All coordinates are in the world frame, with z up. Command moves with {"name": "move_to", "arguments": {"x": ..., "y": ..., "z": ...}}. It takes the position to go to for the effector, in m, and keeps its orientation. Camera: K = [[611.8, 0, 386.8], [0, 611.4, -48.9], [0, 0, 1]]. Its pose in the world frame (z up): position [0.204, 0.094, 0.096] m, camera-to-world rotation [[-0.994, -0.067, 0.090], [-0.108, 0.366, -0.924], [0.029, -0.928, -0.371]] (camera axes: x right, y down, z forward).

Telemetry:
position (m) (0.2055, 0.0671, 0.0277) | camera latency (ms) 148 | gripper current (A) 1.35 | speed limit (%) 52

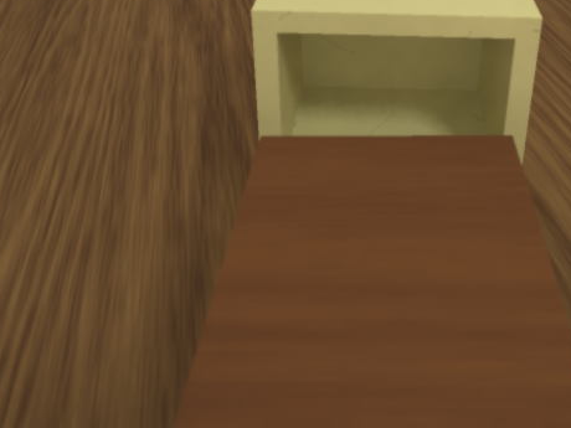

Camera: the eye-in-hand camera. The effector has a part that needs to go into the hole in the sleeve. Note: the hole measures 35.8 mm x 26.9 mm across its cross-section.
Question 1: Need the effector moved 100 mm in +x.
{"name": "move_to", "arguments": {"x": 0.3055, "y": 0.0671, "z": 0.0277}}

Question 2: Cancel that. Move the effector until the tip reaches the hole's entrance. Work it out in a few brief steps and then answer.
Now at (0.2055, 0.0671, 0.0277)
Move by (0.0004, -0.0110, 0.0087)
x: 0.2055 + 0.0004 = 0.2059
y: 0.0671 - 0.0110 = 0.0561
z: 0.0277 + 0.0087 = 0.0364
=> {"name": "move_to", "arguments": {"x": 0.2059, "y": 0.0561, "z": 0.0364}}
